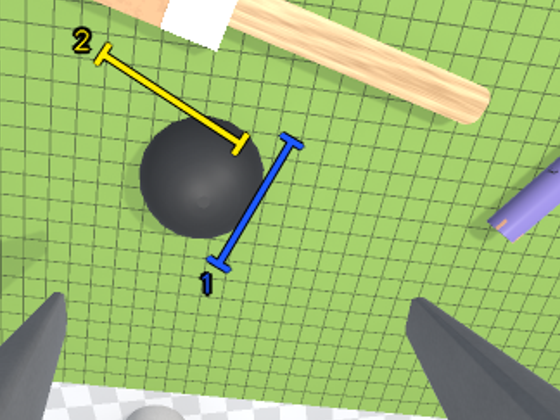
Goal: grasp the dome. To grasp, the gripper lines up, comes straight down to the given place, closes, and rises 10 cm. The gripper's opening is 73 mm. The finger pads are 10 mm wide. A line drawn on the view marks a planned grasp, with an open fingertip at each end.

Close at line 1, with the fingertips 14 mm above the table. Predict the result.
A finger catches its edge, and pushes it aside.
